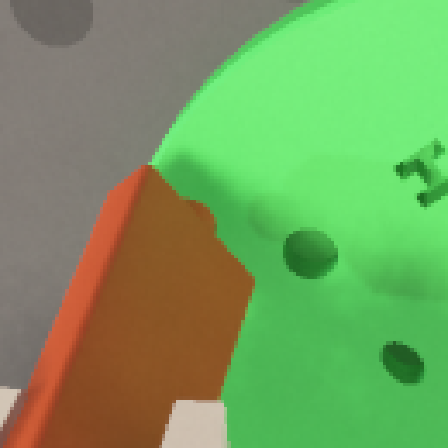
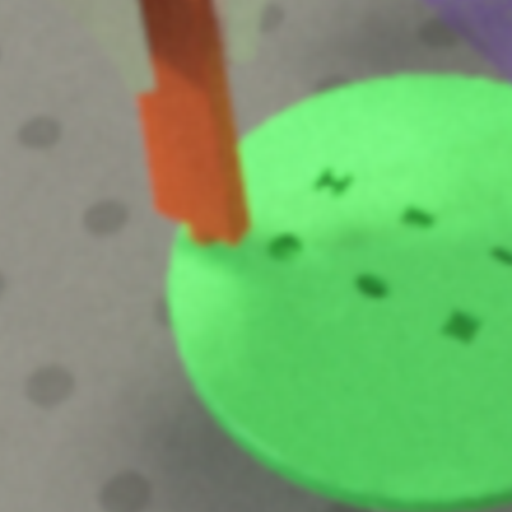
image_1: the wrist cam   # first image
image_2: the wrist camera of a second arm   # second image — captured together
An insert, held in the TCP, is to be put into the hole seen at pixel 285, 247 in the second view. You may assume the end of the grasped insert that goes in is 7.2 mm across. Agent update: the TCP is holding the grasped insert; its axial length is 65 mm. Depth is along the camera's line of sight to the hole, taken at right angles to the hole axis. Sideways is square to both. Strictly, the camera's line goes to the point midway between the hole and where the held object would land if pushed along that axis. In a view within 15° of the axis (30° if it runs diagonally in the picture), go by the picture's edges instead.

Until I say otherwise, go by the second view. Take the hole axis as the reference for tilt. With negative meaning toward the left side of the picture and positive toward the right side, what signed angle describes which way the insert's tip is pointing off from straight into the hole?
-3°

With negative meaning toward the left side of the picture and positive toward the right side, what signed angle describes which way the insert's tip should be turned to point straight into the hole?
+3°

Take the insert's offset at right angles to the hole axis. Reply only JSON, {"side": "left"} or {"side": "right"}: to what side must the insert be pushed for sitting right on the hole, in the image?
{"side": "right"}

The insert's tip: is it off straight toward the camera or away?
Toward, by 3°.

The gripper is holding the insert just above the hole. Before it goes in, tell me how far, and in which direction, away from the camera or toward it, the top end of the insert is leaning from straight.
3 degrees, away from the camera

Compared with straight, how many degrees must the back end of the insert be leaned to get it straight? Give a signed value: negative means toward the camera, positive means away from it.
-3°
